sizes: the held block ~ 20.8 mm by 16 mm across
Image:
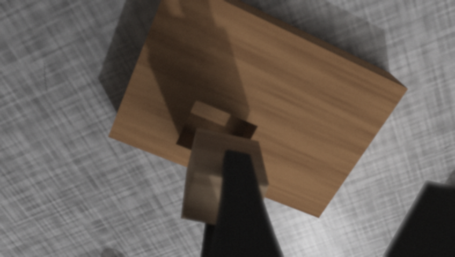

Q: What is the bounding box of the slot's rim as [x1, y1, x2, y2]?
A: [175, 100, 258, 167]
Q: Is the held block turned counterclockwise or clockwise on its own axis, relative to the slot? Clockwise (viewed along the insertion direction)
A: counterclockwise
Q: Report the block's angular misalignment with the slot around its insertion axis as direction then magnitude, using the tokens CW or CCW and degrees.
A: CCW 11
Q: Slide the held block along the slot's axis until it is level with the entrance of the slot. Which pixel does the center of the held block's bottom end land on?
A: (222, 143)
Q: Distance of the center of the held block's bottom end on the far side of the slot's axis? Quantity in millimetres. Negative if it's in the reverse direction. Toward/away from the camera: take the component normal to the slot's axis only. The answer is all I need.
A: 3
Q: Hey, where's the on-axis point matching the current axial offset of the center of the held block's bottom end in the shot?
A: (216, 146)
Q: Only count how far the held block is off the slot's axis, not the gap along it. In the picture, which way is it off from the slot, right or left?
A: right
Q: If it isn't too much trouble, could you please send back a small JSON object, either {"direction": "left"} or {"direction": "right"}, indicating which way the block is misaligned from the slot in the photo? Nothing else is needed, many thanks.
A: {"direction": "right"}
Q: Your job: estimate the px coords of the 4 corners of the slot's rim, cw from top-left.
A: (196, 100), (258, 126), (235, 167), (175, 144)
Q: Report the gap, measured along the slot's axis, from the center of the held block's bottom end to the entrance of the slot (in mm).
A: 8 mm
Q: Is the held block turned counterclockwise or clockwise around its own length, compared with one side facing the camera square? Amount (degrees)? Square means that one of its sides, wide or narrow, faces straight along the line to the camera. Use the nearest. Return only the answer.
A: clockwise, 16°
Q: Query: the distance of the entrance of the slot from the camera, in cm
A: 14.8 cm
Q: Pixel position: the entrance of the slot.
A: (216, 135)
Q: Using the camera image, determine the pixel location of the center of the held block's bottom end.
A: (222, 155)
